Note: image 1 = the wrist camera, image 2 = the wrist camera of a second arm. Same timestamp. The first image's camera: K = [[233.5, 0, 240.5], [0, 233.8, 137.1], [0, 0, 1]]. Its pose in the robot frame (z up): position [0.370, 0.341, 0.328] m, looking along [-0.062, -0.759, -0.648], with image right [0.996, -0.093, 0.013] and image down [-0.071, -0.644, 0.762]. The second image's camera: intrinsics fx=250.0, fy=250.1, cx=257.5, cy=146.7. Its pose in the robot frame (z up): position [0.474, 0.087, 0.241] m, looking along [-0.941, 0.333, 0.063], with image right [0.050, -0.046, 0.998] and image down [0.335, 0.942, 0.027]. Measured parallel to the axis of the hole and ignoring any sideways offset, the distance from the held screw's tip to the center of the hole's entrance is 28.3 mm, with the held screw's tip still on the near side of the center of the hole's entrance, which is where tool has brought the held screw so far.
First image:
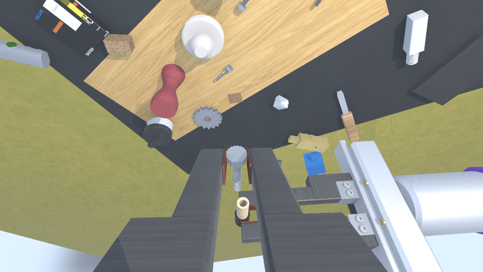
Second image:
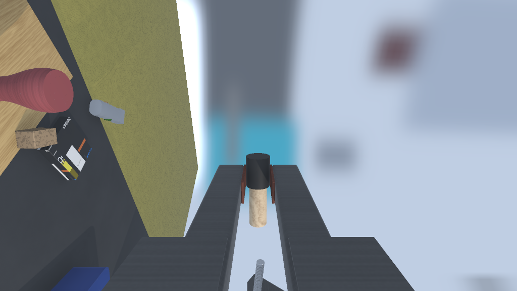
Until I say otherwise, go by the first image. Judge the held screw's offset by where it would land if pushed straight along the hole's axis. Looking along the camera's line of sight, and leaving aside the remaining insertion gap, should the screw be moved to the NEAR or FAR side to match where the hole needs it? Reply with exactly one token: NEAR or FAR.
FAR
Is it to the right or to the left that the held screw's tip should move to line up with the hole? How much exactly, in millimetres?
right, 4.3 mm
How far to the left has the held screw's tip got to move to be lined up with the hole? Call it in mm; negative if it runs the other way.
-4.3
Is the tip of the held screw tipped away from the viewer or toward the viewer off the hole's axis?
toward
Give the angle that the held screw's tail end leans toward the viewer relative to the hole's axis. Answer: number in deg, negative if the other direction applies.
-6
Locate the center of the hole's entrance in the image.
(242, 202)
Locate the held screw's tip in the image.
(237, 188)
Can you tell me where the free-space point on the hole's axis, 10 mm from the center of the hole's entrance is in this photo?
(243, 197)
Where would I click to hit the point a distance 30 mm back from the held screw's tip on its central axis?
(236, 160)
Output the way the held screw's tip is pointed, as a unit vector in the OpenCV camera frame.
[0.00, 0.69, 0.72]
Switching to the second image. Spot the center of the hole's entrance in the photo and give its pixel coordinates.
(257, 223)
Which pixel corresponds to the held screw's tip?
(260, 261)
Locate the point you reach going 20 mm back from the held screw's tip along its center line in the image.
(257, 289)
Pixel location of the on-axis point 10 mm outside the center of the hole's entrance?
(257, 239)
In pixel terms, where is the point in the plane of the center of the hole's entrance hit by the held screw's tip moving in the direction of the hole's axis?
(260, 219)
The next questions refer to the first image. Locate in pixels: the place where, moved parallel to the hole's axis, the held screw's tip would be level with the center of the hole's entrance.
(237, 205)
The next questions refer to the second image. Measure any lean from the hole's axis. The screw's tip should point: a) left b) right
a
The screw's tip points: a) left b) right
b
